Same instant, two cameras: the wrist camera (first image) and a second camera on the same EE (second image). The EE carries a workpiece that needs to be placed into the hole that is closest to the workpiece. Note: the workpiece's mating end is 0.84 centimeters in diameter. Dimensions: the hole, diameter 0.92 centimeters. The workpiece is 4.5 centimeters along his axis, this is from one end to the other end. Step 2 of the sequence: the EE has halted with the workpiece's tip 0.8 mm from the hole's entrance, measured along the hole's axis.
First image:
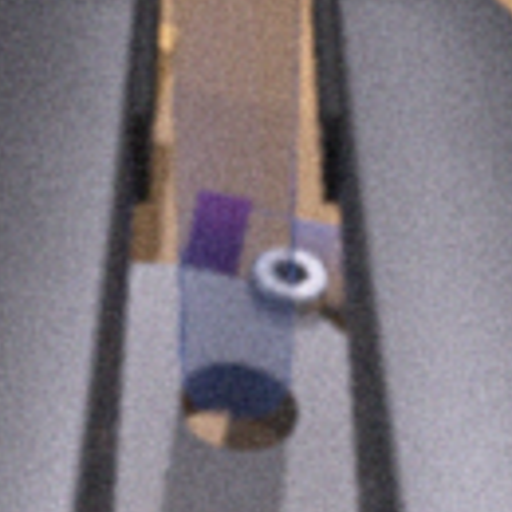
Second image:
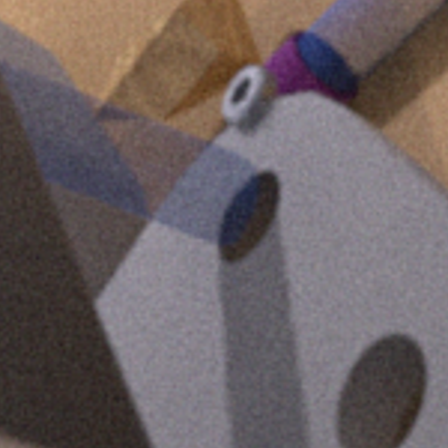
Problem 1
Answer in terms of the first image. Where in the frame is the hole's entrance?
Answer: (239, 405)
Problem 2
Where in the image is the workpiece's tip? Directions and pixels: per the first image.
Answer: (236, 382)
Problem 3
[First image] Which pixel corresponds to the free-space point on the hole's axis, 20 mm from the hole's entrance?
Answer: (286, 196)
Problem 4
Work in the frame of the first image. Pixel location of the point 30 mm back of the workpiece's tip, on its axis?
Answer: (236, 63)
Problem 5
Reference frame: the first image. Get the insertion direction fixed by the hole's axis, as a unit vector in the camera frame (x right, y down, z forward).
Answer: [-0.16, 0.84, 0.51]
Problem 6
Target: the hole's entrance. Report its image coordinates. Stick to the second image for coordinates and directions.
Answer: (248, 215)
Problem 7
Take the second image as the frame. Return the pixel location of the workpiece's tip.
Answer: (237, 203)
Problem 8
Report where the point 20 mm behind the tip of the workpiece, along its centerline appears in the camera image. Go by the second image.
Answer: (44, 127)
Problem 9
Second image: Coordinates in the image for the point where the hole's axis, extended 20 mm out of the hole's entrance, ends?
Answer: (71, 106)
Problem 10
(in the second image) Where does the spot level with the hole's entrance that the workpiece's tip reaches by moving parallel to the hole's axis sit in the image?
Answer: (244, 207)
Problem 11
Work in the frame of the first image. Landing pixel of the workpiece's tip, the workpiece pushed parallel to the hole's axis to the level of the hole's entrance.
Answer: (234, 390)
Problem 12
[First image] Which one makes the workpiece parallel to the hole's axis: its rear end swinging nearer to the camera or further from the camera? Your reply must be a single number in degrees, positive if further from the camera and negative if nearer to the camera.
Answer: 4.6
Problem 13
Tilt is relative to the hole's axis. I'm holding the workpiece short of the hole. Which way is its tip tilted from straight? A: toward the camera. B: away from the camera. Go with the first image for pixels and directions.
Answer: B
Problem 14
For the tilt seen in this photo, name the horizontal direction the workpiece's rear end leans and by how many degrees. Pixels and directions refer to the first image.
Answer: Left, 8.7°
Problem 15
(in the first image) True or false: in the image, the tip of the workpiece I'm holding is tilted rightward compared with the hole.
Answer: True
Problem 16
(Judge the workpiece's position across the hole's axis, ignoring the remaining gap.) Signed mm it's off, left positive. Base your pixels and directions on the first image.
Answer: 1 mm
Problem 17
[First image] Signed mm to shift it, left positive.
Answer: -1 mm
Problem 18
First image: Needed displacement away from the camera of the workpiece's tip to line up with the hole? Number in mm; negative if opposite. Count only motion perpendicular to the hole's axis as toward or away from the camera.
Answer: -1
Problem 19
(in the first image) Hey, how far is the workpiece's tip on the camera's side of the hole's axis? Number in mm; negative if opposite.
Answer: -1
